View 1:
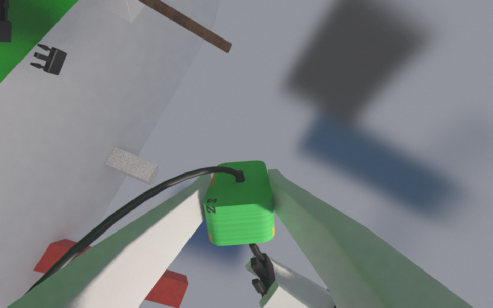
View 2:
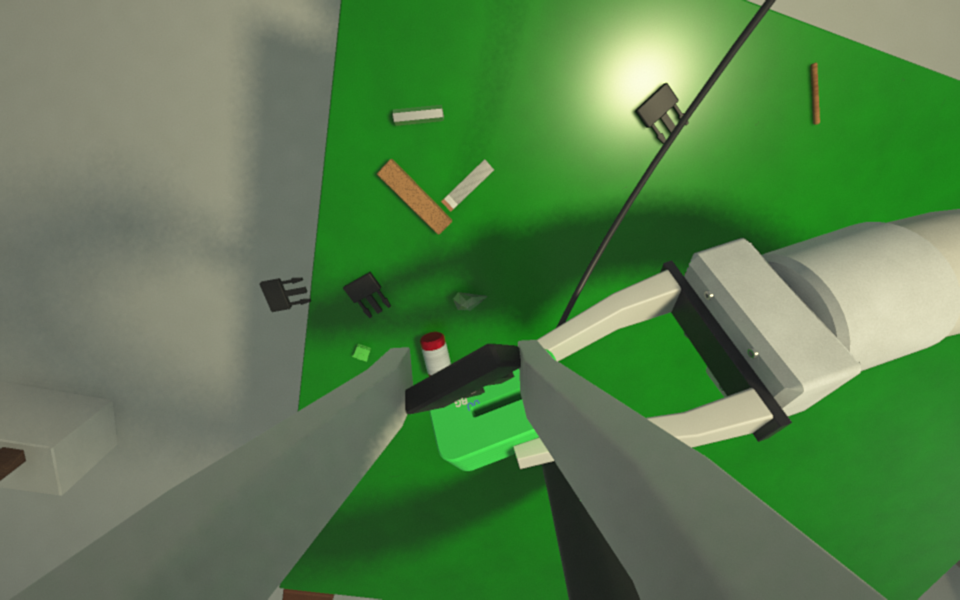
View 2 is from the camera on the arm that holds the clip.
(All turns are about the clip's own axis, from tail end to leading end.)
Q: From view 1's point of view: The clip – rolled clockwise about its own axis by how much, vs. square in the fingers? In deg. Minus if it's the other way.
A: 22
